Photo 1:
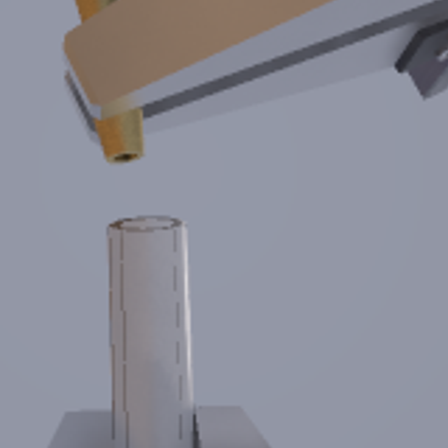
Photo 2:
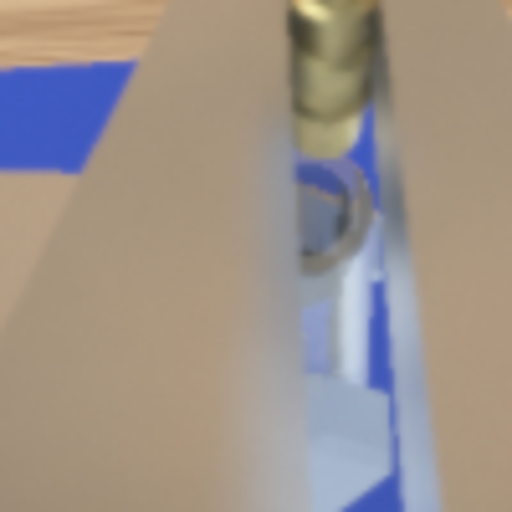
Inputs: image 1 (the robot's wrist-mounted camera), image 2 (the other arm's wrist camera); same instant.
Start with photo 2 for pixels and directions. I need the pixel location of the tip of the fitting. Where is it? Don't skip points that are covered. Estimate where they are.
(323,126)

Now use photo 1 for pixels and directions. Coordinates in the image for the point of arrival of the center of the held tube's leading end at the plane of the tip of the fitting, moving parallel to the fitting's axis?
(134,153)

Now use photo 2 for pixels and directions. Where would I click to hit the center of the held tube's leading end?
(305,208)

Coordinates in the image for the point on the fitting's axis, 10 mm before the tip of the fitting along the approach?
(318,187)

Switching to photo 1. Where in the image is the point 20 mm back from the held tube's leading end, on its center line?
(151,360)

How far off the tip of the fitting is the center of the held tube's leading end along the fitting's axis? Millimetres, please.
11 mm

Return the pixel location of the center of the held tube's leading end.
(147,224)

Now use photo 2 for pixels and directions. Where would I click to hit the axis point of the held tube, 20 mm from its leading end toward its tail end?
(307,286)

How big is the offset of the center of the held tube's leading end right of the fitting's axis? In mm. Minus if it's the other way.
-1

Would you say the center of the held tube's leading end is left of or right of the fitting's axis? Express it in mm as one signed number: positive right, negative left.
-1

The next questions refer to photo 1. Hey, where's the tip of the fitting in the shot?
(125,157)

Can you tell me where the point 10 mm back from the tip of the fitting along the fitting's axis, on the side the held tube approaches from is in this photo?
(136,221)

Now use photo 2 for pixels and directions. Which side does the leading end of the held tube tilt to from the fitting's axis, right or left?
Left

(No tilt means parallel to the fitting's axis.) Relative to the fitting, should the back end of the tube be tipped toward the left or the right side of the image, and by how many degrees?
Toward the left side, 2 degrees

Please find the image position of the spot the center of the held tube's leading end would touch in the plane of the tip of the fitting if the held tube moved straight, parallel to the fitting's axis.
(309,142)

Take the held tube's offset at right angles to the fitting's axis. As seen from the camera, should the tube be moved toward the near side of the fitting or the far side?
far

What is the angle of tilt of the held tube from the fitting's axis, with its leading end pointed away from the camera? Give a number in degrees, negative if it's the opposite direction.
-8
